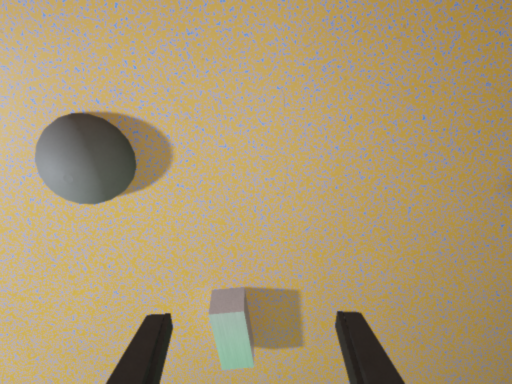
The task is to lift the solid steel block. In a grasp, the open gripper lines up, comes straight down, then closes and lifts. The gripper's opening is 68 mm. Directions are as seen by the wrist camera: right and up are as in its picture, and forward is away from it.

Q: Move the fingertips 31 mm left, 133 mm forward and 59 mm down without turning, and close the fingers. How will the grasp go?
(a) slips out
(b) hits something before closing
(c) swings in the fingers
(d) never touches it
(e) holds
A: e

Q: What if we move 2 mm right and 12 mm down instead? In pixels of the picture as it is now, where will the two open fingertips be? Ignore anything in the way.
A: [177, 349] and [340, 347]

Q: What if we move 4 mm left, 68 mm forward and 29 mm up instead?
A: [193, 230] and [304, 229]
